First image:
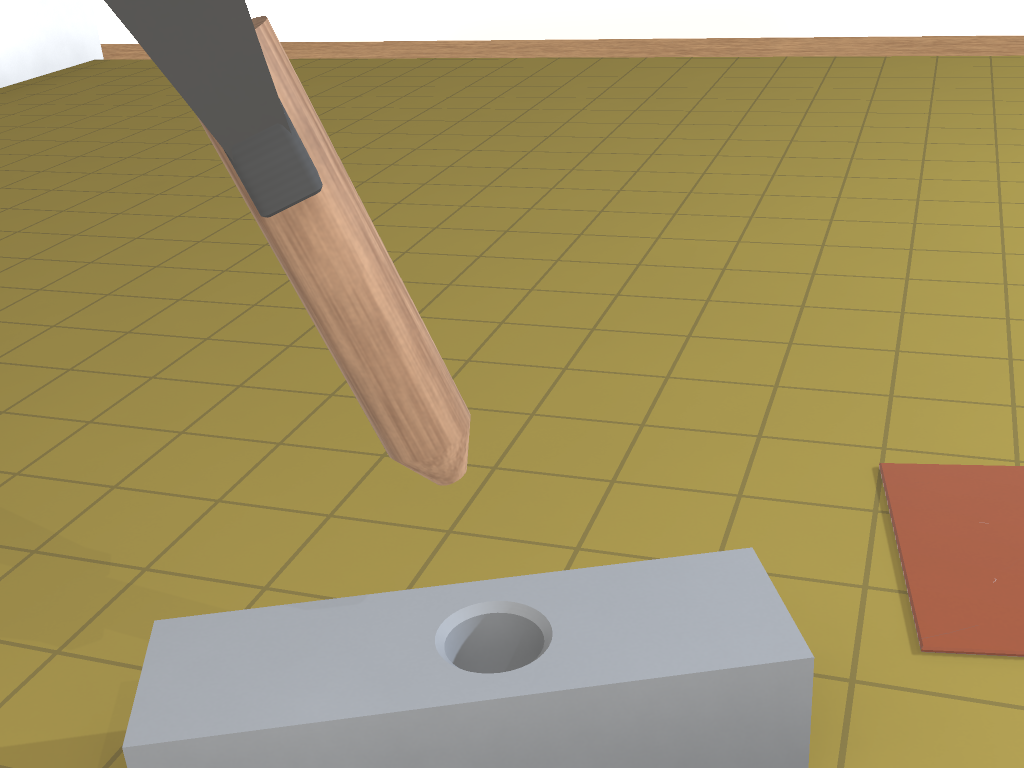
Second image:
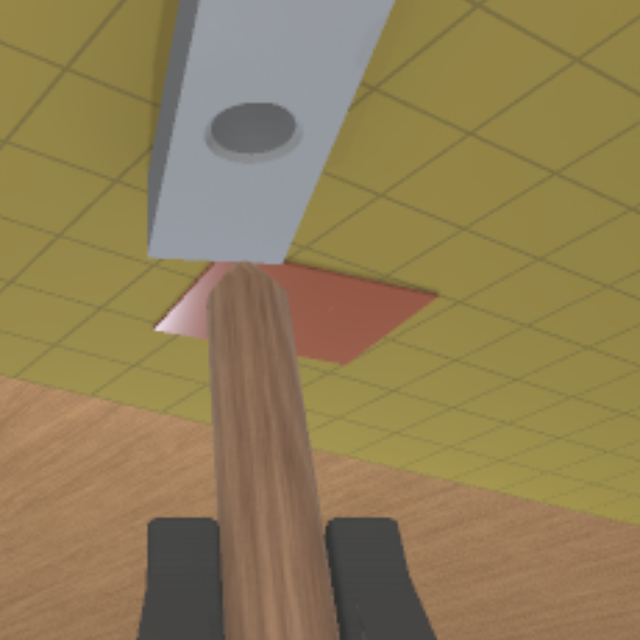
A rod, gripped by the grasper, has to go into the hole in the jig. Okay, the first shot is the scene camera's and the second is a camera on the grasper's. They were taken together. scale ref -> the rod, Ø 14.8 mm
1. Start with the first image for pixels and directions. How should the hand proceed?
Swing the rod's back end 19° to the right and 4° further from the camera, pivoting on its leading end. Shift the rod 4.8 mm to the right and 5.4 mm further from the camera. Then push it straight in.
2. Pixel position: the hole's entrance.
(493,635)
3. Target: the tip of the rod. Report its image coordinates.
(451,474)
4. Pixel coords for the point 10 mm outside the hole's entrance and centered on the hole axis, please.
(489,589)
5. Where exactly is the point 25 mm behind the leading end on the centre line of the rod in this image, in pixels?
(385,351)
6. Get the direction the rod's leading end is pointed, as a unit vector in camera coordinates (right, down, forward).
[0.38, 0.79, 0.47]
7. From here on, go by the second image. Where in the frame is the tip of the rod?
(244,272)
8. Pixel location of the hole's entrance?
(253,134)
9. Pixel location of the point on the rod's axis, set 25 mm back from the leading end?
(254,370)
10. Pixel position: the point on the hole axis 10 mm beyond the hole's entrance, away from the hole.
(256,172)
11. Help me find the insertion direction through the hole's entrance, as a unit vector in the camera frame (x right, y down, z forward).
[-0.01, -0.81, 0.59]
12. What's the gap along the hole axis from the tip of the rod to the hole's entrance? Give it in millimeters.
37.2 mm
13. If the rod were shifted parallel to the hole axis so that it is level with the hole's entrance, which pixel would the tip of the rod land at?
(234,118)
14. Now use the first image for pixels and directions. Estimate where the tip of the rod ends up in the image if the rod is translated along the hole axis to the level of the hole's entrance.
(468,656)
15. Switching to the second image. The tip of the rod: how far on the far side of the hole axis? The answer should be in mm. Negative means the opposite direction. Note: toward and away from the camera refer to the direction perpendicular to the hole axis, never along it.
-6.1
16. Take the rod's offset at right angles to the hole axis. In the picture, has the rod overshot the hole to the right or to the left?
It has overshot to the left.
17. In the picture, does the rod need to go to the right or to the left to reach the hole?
It needs to go to the right.
